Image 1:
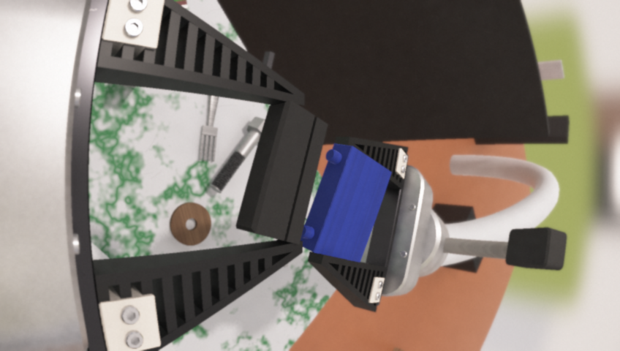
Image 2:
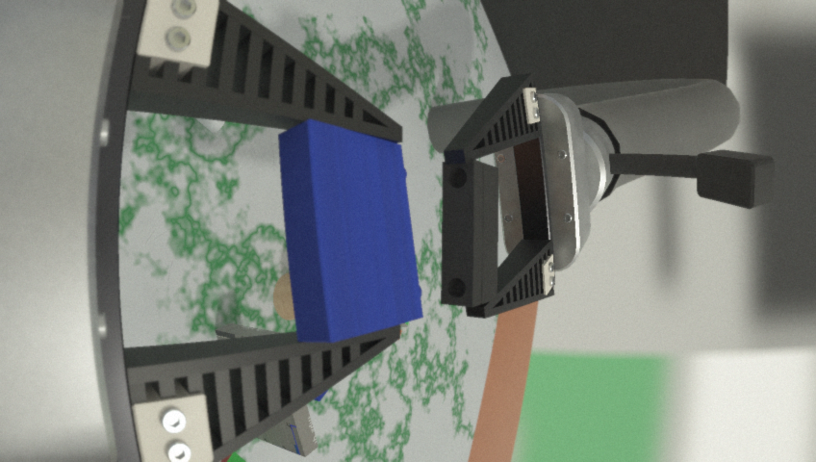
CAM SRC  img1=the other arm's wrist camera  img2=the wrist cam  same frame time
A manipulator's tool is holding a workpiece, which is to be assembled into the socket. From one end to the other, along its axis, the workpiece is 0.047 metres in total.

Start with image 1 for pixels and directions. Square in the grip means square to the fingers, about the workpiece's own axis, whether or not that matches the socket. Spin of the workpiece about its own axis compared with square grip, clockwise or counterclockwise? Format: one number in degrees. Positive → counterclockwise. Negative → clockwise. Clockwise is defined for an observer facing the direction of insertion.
+9

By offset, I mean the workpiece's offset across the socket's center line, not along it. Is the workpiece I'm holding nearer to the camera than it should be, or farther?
It's farther than it should be.

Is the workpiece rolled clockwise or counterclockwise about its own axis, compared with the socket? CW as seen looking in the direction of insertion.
counterclockwise
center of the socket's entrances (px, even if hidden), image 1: x=303, y=181
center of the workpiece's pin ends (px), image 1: x=316, y=192
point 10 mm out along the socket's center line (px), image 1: x=318, y=188
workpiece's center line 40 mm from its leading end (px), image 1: x=361, y=211
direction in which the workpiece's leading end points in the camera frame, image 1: [-0.66, -0.32, -0.68]
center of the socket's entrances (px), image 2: x=457, y=233
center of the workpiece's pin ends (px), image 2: x=407, y=232
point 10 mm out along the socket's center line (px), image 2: x=443, y=232
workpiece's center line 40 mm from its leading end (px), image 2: x=320, y=231
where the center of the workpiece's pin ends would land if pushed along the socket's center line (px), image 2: x=435, y=233
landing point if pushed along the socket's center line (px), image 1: x=289, y=181
